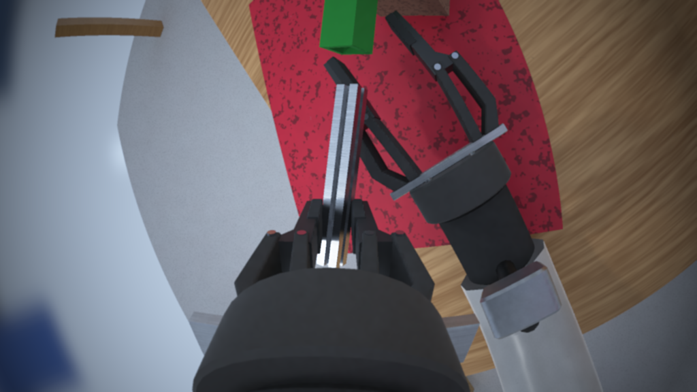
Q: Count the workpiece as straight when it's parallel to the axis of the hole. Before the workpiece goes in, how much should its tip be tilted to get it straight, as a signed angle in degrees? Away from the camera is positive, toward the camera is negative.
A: -10°
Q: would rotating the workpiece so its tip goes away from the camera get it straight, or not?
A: no
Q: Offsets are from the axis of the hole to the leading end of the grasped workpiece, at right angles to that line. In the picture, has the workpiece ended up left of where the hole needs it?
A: No
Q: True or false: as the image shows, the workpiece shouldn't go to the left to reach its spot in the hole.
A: False
